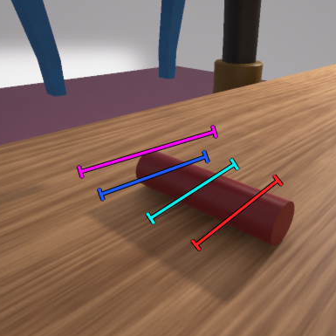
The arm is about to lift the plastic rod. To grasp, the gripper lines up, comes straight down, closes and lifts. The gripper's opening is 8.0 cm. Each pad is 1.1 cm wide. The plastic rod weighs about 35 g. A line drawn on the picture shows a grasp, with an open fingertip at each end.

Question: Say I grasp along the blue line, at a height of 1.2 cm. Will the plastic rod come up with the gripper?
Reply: Yes.
